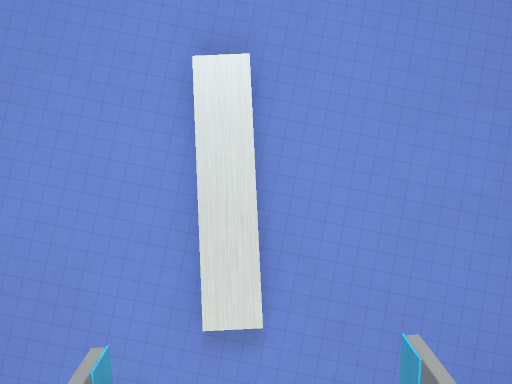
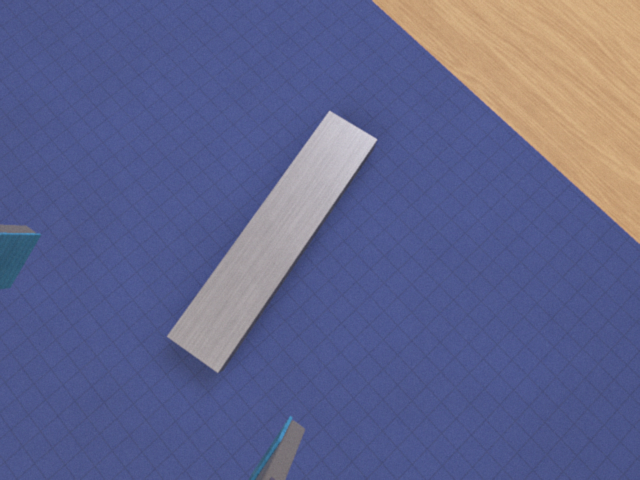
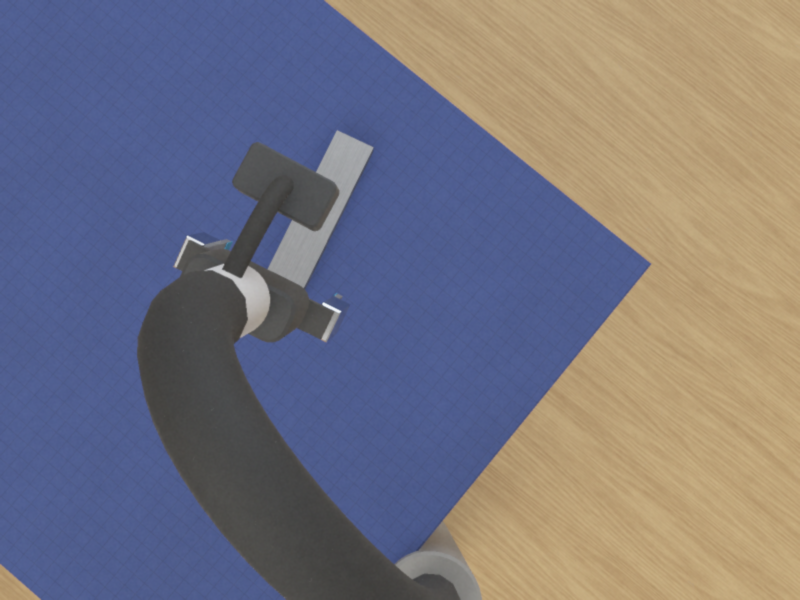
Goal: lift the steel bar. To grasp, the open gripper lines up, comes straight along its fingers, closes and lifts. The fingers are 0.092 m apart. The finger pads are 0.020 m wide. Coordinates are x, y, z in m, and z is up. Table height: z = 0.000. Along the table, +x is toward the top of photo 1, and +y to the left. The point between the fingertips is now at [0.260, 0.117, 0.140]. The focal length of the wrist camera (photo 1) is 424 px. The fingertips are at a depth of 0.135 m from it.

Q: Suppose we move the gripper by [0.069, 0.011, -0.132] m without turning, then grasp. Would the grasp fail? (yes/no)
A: no
